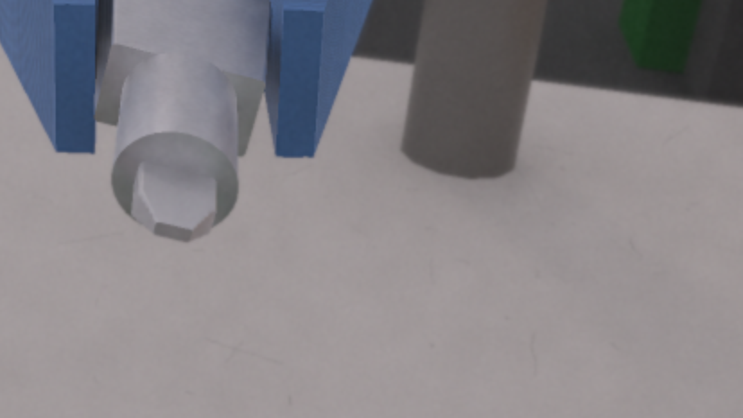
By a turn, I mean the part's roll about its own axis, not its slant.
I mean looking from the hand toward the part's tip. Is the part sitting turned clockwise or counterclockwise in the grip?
counterclockwise

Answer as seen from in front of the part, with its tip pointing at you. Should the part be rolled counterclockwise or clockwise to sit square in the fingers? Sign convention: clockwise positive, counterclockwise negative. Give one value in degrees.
-13

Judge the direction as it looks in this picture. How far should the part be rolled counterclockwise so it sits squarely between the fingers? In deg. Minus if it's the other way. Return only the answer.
13
